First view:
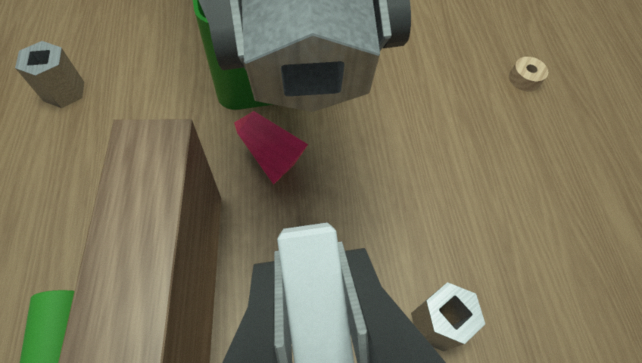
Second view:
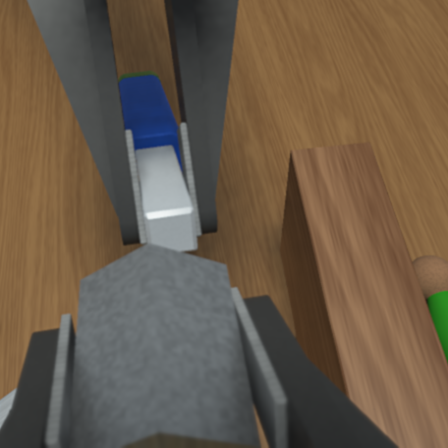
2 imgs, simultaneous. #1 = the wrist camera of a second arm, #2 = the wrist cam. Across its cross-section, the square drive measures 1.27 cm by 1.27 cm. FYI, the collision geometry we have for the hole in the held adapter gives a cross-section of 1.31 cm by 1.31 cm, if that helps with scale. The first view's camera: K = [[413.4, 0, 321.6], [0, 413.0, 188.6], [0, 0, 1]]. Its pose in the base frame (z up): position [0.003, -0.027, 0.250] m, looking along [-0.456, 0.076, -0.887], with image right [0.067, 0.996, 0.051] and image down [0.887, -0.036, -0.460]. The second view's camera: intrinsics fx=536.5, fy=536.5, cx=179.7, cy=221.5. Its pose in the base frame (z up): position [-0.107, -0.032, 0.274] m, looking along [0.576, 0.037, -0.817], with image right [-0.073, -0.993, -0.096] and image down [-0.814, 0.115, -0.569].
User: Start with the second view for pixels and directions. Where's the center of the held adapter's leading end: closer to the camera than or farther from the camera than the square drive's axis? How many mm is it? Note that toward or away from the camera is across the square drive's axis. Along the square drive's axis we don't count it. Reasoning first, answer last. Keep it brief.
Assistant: The second view: leading end at [157, 297], square drive at [171, 234]
The first view: leading end at [312, 80], square drive at [305, 227]
Let g be the gap along the axis, d the offset away from the second view's camera, and s the offset to the right in the second view
s ≈ -5.6 mm
In the second view it looks 11.4 mm out along the axis: 0.49 g + 0.87 d + 0.04 s = 11.4
In the first view it looks 31.4 mm out along the axis: 1.0 g + 0.09 d = 31.4
Solving: g = 31.8 mm, d = -4.6 mm
Answer: 4.6 mm closer
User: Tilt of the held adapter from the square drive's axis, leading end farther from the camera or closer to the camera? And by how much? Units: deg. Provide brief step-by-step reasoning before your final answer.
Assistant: If it were straight, the held adapter would be seen about 35° from end-on
It's seen about 51° from end-on
Its tail end leans 51 - 35 = 16° farther from the camera, so its leading end points closer to the camera
Answer: 16 degrees closer
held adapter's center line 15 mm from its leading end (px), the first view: [307, 21]
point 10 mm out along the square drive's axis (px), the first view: [299, 184]
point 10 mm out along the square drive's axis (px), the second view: [176, 254]
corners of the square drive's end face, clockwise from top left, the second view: [147, 218], [190, 212], [194, 249], [153, 255]
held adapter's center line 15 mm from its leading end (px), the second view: [161, 365]
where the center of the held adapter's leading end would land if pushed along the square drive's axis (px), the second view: [146, 223]
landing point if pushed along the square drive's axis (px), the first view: [332, 225]
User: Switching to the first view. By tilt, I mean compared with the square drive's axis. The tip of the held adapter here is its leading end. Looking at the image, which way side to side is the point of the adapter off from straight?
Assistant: Left
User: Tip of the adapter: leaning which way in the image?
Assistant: Left
